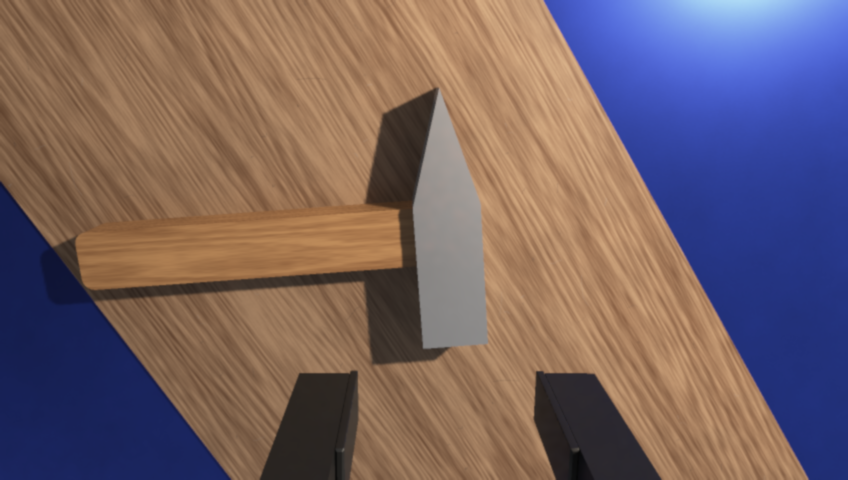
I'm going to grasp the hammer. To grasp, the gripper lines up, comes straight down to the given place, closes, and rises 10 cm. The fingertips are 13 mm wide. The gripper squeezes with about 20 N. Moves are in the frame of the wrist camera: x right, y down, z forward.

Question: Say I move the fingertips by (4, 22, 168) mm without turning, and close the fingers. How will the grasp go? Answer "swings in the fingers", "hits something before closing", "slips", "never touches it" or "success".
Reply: never touches it

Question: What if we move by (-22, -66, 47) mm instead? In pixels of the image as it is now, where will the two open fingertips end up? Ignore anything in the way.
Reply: (303, 152) and (442, 154)

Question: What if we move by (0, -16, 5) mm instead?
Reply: (360, 328) and (531, 329)

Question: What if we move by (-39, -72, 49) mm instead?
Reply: (249, 136) and (387, 138)

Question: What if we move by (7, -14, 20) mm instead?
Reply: (389, 328) and (546, 328)

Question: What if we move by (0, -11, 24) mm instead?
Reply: (366, 339) and (521, 339)

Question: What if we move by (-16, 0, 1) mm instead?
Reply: (293, 394) and (468, 394)
